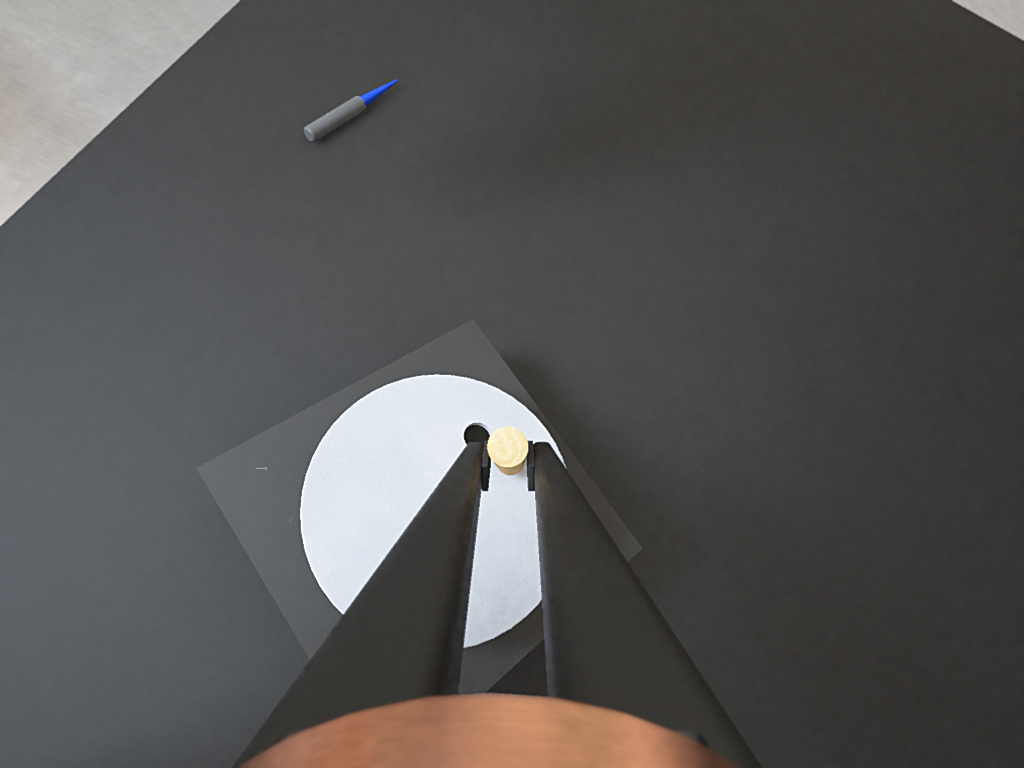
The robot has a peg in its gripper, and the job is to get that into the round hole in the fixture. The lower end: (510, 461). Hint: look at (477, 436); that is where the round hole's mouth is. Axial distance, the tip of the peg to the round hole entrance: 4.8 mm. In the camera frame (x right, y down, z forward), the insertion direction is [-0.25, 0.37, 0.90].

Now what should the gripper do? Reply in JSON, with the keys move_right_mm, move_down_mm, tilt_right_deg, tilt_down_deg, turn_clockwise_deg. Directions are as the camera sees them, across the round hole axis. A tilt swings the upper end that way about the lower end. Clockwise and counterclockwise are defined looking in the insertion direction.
{"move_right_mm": -11.9, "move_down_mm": -10.3, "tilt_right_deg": 15, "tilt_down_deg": -10, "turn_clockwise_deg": 0}
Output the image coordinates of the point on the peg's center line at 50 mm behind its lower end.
(508, 449)
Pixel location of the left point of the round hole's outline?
(463, 435)
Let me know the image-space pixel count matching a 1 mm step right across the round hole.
2.5
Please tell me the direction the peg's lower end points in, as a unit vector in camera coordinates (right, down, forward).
[0.01, 0.21, 0.98]
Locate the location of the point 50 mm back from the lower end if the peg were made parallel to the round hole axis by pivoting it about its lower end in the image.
(552, 421)
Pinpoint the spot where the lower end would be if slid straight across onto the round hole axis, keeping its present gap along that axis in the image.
(480, 432)
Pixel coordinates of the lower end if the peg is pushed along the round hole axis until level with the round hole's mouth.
(507, 464)
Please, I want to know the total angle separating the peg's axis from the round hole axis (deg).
18°
